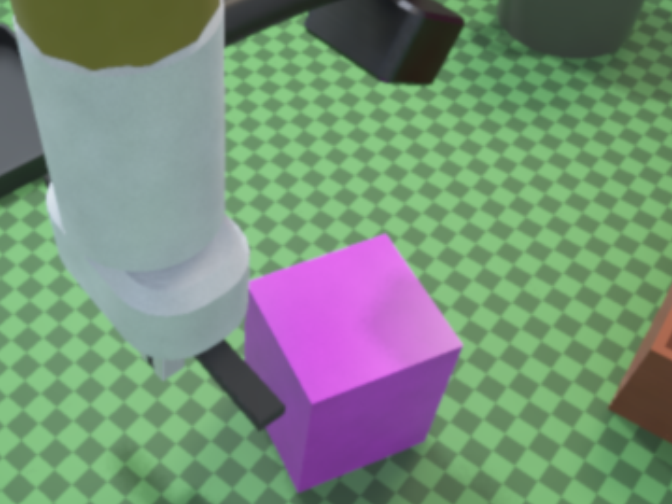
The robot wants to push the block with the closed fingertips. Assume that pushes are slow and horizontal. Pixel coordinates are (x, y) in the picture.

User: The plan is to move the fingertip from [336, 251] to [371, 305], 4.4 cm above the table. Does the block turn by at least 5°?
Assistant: Yes
